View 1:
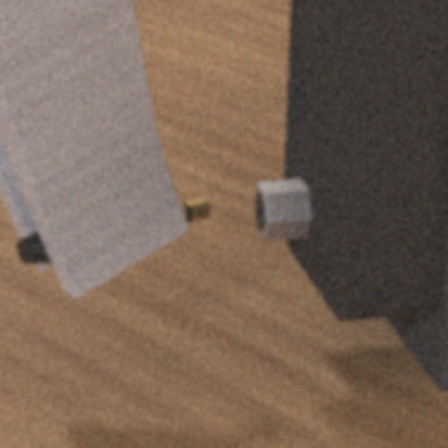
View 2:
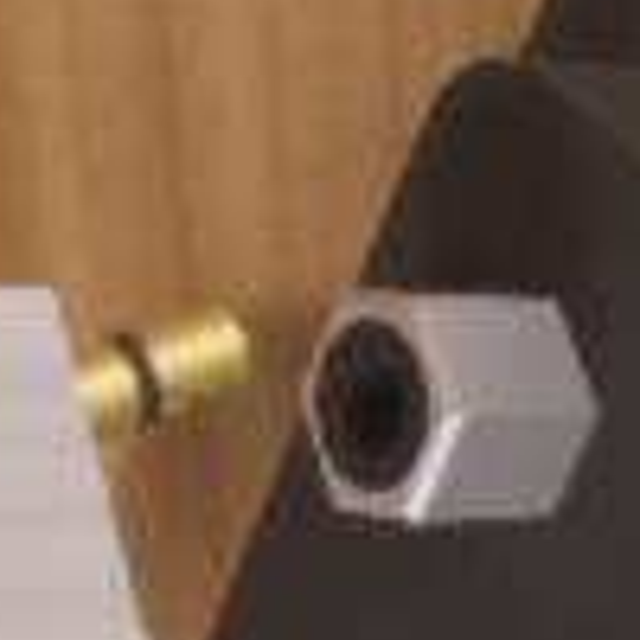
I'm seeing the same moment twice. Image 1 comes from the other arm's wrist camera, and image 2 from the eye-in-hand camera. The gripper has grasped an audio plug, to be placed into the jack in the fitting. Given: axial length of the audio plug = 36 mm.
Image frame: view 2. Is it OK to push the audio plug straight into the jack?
No. Swing the audio plug's tail end 17.8 degrees toward the top of the picture and 12.0 degrees nearer to the camera, pivoting on its tip. Shift the audio plug 2.5 mm toward the bottom of the picture and 1.9 mm further from the camera. Then slide it straight in.
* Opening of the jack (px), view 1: (260, 211)
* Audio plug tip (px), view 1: (207, 208)
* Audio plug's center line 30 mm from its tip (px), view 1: (55, 244)
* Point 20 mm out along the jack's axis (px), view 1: (144, 220)
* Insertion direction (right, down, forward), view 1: [0.97, -0.09, 0.22]
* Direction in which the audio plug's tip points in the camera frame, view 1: [0.82, -0.22, 0.53]
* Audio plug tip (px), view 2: (233, 341)
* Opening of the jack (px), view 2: (371, 404)
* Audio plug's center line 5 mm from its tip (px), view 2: (120, 382)
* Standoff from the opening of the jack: 8.4 mm
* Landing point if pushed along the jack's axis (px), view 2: (400, 340)
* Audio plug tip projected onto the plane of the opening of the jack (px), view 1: (255, 204)
